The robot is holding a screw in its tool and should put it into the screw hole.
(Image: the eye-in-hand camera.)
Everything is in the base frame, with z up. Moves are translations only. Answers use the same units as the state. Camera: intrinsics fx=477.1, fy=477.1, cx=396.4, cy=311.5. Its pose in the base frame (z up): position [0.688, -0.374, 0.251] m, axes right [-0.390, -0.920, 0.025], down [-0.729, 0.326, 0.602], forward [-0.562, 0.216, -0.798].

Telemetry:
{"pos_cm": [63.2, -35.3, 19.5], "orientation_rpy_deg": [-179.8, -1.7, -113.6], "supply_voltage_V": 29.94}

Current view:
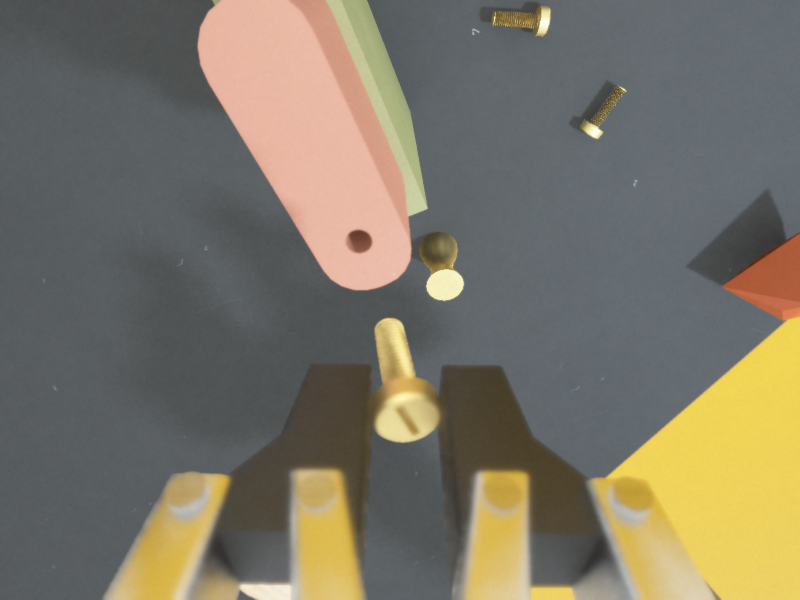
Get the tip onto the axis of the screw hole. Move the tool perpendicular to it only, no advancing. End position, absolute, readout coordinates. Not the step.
[64.1, -34.9, 19.5]

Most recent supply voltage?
29.94 V

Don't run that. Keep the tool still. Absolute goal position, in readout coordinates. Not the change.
[63.2, -35.3, 19.5]
